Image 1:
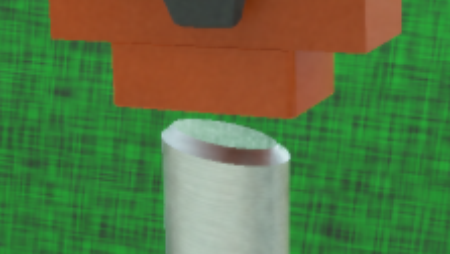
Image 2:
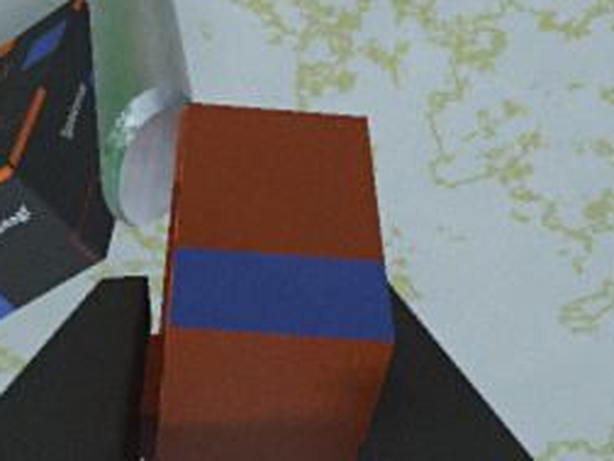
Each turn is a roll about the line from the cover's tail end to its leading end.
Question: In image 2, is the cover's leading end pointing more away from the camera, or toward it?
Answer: Away

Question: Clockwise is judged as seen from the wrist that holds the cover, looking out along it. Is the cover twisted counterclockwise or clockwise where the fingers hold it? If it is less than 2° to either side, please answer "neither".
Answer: Clockwise

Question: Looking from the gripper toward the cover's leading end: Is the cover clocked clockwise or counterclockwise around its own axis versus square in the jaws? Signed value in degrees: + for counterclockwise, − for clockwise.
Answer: -6

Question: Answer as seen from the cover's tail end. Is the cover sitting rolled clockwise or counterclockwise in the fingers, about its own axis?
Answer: Clockwise
